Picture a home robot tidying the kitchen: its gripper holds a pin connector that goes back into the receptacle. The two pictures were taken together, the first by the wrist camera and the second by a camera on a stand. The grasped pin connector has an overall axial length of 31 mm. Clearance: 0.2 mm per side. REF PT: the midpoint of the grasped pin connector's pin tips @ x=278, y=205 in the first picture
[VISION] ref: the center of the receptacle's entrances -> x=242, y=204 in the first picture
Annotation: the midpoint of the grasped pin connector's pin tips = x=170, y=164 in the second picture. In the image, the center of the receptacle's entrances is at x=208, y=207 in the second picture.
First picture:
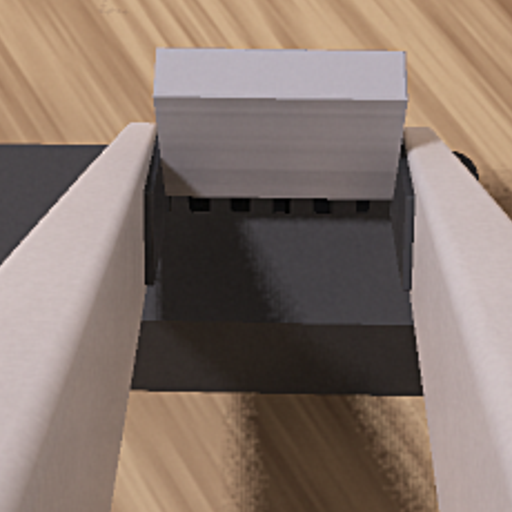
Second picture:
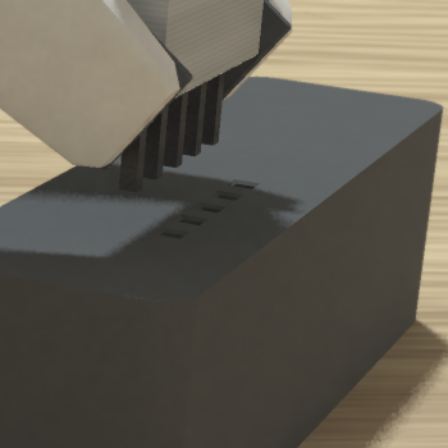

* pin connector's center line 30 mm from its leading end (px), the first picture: x=280, y=76
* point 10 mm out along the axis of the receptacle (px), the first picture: x=241, y=166
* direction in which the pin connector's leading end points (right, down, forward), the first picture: [0.01, 0.57, 0.82]
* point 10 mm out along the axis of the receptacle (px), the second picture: x=218, y=97
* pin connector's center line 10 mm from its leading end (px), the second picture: x=180, y=51
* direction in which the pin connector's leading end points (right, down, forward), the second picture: [-0.07, 0.93, 0.37]
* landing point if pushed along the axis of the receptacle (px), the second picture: x=166, y=214
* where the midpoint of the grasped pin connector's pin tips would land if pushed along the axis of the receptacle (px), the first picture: x=278, y=222
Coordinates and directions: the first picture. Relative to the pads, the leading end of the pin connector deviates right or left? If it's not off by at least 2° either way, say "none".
none
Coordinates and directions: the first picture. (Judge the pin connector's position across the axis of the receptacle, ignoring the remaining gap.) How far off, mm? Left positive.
-4.5 mm
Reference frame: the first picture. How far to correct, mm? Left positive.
4.5 mm
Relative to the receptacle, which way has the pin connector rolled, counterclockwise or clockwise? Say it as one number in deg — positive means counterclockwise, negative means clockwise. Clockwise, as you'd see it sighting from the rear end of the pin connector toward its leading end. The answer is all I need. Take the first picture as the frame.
0
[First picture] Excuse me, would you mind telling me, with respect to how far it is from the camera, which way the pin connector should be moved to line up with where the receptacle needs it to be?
Farther from the camera
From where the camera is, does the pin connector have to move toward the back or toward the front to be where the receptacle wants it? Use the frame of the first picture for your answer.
back
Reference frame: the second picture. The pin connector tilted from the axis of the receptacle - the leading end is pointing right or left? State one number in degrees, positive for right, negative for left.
0
